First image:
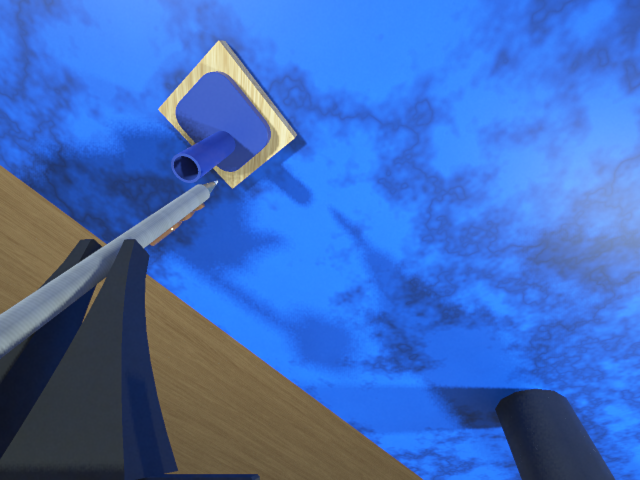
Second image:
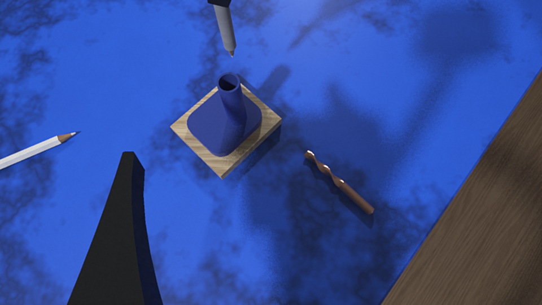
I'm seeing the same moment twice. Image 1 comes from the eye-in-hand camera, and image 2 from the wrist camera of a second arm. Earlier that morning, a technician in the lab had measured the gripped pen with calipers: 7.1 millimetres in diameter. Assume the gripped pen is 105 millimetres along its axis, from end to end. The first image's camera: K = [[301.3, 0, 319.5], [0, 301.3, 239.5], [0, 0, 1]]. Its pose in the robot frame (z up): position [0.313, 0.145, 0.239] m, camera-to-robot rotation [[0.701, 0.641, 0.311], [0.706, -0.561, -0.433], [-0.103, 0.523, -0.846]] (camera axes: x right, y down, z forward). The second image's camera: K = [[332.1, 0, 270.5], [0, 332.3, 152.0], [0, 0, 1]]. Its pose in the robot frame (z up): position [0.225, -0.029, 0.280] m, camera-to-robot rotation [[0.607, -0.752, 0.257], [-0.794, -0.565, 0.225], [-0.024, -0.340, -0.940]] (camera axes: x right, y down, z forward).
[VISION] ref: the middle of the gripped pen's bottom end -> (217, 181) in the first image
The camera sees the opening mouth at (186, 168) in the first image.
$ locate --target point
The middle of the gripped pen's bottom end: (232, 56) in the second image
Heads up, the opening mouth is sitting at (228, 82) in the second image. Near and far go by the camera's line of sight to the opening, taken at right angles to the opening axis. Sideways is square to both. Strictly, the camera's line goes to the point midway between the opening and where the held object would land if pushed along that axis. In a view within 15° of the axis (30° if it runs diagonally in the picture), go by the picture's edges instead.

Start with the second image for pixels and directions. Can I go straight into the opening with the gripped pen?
Not yet. Swing the gripped pen's back end 7° away from the camera, pivoting on its leading end. Move the gripped pen 6.2 mm left and 14.8 mm toward the camera. Then push it straight in.
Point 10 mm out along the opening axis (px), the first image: (175, 175)
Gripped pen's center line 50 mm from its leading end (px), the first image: (139, 237)
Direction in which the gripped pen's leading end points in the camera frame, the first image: [0.22, -0.52, 0.82]
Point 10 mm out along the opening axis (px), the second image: (225, 72)
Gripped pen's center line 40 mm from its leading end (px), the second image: (223, 15)
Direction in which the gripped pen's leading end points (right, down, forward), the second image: [0.00, 0.23, 0.97]
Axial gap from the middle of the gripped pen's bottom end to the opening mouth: 2.8 mm
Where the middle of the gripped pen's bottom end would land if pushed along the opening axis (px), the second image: (233, 59)
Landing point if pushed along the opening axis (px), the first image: (219, 179)
